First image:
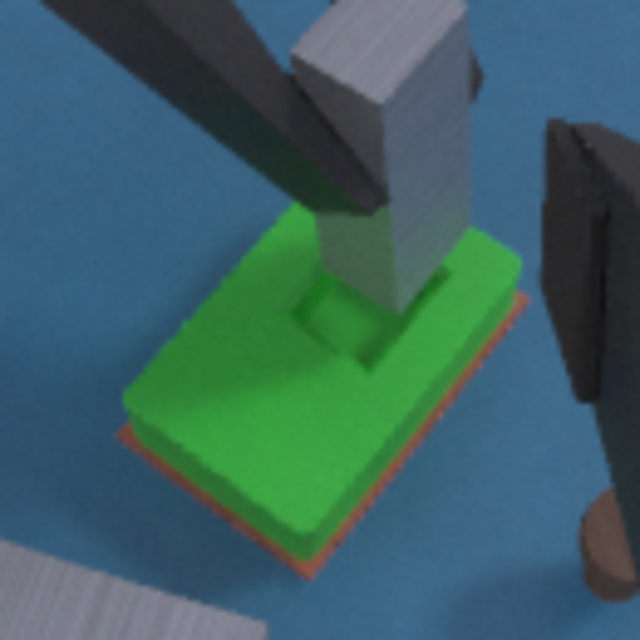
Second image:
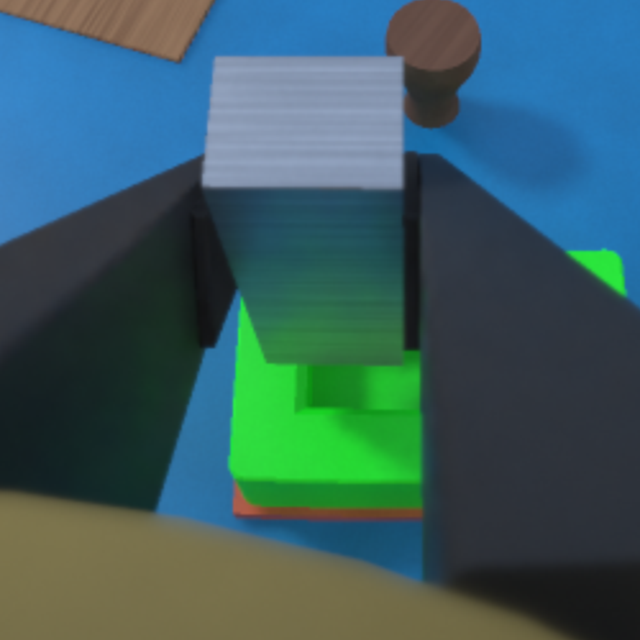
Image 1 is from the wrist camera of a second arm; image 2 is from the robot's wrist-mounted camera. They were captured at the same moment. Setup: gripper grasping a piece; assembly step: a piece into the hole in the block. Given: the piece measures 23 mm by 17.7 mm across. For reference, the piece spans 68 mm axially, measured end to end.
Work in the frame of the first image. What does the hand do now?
Tilt the piece's top 3.9° right and 2.4° to the near side, pivoting on its bottom. Shift the piece 5.8 mm left and 3.8 mm to the near side. Then guide it straight in.
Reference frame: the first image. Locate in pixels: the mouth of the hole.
(364, 292)
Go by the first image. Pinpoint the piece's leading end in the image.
(396, 248)
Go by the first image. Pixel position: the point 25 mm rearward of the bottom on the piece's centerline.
(391, 178)
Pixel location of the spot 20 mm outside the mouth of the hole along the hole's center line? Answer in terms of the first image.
(365, 245)
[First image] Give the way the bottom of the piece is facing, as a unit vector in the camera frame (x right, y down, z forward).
[0.06, 0.60, 0.80]
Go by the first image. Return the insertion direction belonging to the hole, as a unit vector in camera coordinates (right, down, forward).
[0.00, 0.57, 0.82]
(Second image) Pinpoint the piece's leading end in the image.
(335, 316)
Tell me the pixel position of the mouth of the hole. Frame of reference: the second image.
(374, 356)
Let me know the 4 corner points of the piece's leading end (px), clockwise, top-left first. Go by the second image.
(271, 267), (402, 268), (402, 365), (266, 364)
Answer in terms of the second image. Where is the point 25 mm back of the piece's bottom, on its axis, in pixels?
(326, 261)
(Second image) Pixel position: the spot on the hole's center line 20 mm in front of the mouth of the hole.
(371, 310)
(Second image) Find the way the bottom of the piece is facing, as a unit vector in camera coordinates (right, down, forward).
[-0.01, 0.50, 0.86]
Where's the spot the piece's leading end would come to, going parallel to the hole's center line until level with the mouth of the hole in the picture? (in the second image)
(339, 342)
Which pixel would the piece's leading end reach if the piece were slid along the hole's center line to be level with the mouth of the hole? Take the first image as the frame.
(394, 276)
